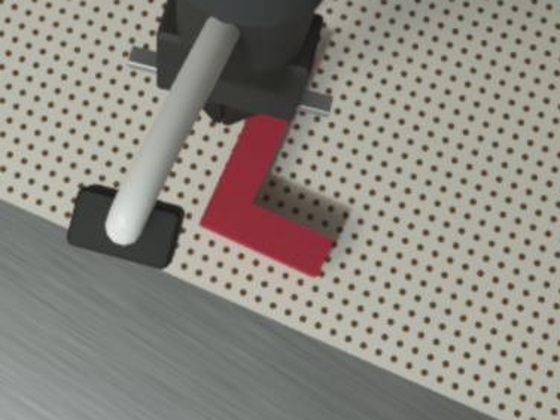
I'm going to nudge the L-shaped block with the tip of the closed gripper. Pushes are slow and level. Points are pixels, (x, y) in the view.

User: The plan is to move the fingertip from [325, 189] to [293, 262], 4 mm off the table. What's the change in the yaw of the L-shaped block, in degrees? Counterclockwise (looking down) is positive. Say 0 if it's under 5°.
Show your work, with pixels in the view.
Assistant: In the view, it goes mostly down.
The center of mass is at [265, 171].
The push's line passes right of the center of mass.
Pushing down, right of the center of mass, turns it clockwise.
Answer: -14
